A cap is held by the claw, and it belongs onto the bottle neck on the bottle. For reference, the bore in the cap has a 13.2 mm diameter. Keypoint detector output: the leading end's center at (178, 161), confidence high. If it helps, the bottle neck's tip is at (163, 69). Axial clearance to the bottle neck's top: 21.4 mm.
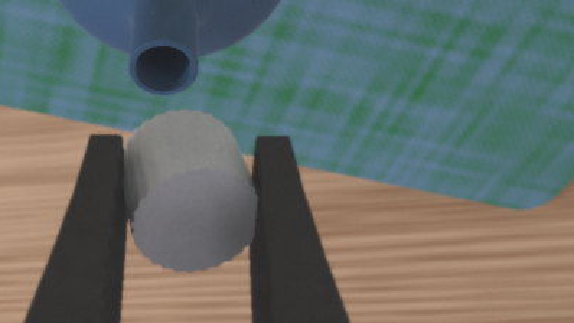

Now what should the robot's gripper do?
Tilt the cap's back end 11 degrees left and 11 degrees to the far side, pivoting on its leading end. Shift the cap 3 mm left and 1 mm to the far side. Then guide it straight on.

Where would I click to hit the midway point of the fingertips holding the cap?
(188, 176)

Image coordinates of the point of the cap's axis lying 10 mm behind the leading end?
(191, 203)

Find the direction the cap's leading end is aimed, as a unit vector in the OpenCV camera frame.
[-0.12, -0.61, 0.79]

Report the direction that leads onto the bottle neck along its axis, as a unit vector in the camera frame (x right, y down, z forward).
[0.07, -0.75, 0.66]

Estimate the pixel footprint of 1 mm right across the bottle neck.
6.2

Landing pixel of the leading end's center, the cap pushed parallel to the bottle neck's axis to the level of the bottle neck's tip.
(181, 65)
